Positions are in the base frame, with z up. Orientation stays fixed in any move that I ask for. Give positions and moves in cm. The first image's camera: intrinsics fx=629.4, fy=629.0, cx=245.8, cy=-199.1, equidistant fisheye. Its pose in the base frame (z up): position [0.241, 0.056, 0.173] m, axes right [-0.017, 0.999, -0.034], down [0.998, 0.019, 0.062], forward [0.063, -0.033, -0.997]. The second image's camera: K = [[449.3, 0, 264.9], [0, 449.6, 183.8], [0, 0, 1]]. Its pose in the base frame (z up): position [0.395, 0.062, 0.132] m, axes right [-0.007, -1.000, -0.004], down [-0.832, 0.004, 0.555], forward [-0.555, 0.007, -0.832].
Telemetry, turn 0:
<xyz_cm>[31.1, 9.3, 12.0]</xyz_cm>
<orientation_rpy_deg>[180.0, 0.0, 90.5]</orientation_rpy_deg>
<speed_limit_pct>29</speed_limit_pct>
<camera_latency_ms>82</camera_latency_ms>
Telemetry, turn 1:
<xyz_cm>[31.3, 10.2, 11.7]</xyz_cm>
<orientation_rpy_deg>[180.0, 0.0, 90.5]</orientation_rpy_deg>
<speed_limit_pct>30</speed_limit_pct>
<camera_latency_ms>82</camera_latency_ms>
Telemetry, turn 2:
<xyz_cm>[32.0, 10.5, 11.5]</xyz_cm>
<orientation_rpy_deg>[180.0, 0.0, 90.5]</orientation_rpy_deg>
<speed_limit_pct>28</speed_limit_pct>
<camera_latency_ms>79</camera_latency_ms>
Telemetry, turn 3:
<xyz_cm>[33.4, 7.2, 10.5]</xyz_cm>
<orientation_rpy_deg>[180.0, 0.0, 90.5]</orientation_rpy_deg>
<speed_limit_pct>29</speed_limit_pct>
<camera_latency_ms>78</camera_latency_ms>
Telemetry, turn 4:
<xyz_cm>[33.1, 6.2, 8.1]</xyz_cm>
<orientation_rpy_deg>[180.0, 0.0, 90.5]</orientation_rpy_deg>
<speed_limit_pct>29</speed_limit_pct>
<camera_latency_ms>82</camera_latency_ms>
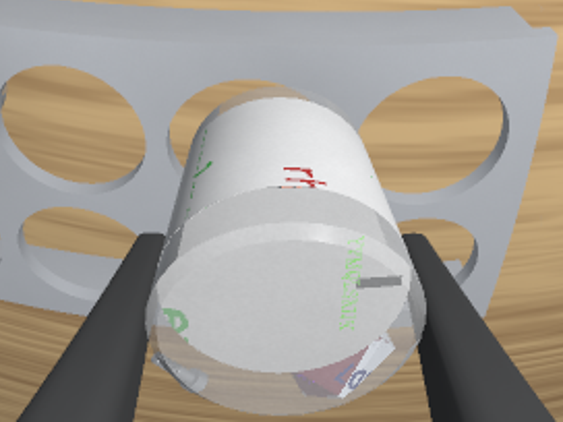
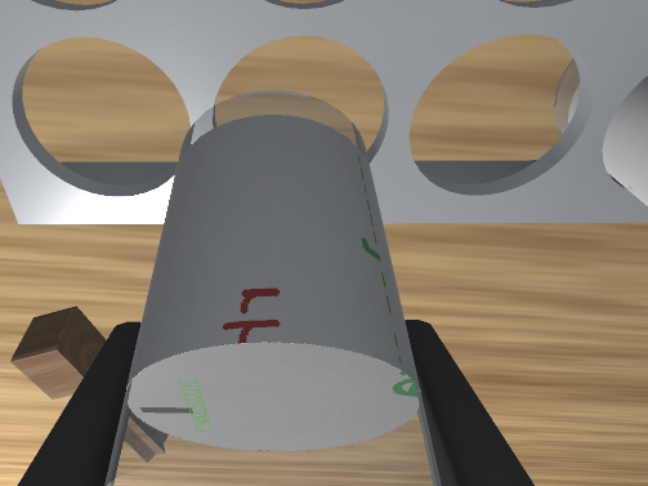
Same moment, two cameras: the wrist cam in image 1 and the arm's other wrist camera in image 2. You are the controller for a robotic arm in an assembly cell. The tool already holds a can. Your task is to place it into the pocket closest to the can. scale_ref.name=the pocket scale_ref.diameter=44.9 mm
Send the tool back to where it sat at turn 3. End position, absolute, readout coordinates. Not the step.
[33.4, 7.2, 10.5]
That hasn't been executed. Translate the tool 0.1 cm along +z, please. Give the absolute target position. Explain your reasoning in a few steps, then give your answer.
Now at [33.1, 6.2, 8.1]
Move by [0.0, 0.0, 0.1]
x: 33.1 + 0.0 = 33.1
y: 6.2 + 0.0 = 6.2
z: 8.1 + 0.1 = 8.2
=> [33.1, 6.2, 8.2]
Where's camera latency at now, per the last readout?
82 ms
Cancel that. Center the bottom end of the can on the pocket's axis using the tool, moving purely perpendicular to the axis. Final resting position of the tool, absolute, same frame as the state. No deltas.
[33.5, 5.5, 8.1]
